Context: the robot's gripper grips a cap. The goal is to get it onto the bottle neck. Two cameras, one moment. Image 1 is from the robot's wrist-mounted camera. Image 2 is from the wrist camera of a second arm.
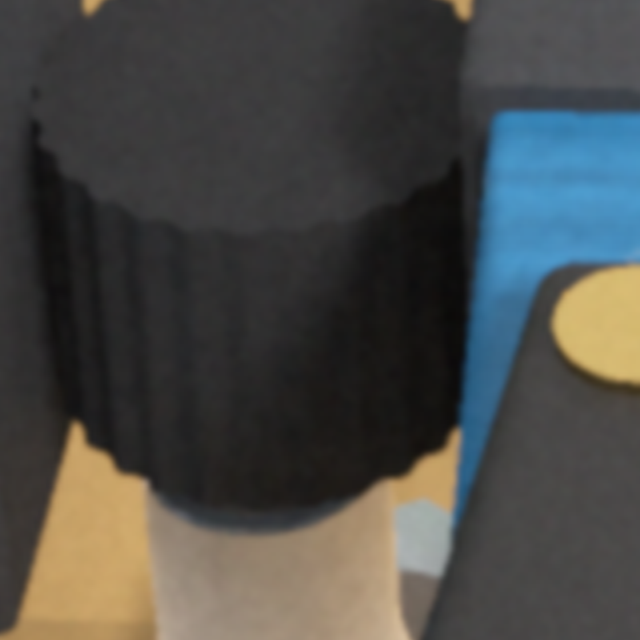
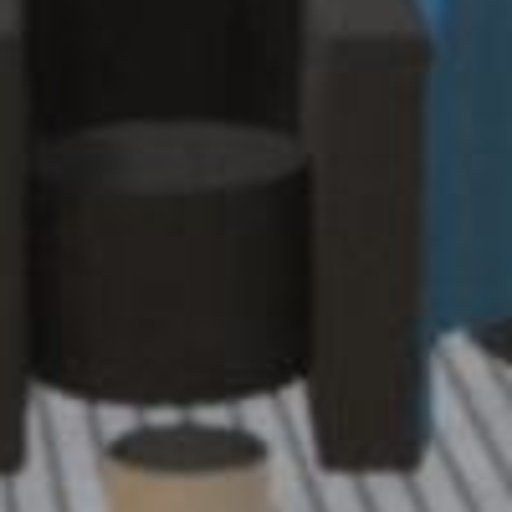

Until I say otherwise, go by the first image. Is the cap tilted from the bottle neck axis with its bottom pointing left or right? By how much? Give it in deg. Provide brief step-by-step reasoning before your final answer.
Bottom at [278, 349]
10 mm back along its center line: [268, 144]
If it were straight, that would be at [262, 144]
The difference has a component of 6.2 px right
At about 27.03 px/mm, that's 6.2 / 27.03 = 0.2 mm
Its top leans asin(0.2 / 10) = 1° that way, so its bottom points left
Final answer: 1° left
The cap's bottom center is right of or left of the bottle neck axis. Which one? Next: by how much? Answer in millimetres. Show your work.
Bottom at [278, 349], bottle neck at [264, 439]
Gap along the axis ≈ 5.1 mm
Pushed straight on, it lands at [285, 446]
Its miss has a component of 21.1 px right
Scale that way ≈ 25.23 px/mm
Offset = 21.1 / 25.23 = 0.8 mm
Final answer: 0.8 mm right
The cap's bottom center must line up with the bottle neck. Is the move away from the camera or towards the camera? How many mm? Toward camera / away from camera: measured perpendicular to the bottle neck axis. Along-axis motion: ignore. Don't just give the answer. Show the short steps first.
The first image: bottom at [278, 349], bottle neck at [264, 439]
The second image: bottom at [172, 365], bottle neck at [188, 447]
Let g be the gap along the axis, d the offset away from the first image's camera, and s the offset to the right in the first image
s ≈ 0.8 mm
In the first image it looks 3.3 mm out along the axis: 0.73 g + 0.69 d = 3.3
In the second image it looks 4.9 mm out along the axis: 0.95 g - 0.31 d - 0.07 s = 4.9
Solving: g = 5.0 mm, d = -0.5 mm
Final answer: 0.5 mm away
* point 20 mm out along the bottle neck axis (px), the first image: [230, 30]
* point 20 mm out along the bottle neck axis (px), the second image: [186, 122]
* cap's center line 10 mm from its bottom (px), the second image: [167, 203]
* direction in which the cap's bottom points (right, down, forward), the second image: [0.01, 0.92, 0.39]
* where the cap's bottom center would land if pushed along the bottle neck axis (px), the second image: [172, 446]
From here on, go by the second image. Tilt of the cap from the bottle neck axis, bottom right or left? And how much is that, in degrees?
1° right
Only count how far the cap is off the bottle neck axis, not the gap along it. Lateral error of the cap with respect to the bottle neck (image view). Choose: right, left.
Left
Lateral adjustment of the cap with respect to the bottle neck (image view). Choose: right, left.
Right
